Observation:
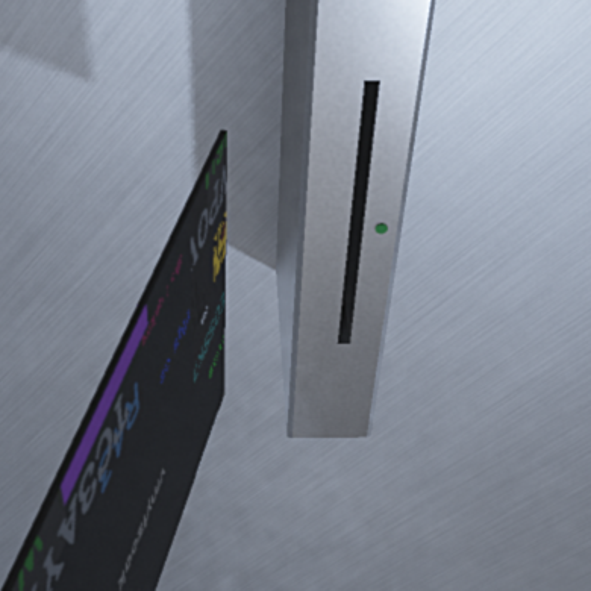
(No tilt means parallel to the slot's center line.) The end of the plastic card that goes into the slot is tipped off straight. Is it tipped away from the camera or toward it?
away
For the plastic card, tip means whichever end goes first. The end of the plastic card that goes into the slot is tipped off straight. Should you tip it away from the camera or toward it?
toward
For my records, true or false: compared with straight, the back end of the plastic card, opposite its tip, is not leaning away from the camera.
True
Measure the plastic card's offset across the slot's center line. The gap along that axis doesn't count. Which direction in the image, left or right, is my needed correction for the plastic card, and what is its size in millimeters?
Right, 21 mm
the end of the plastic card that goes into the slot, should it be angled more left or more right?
left
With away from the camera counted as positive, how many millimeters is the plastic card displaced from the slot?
-4 mm
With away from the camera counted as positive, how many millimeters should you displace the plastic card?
4 mm
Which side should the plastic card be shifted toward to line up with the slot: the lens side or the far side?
the far side
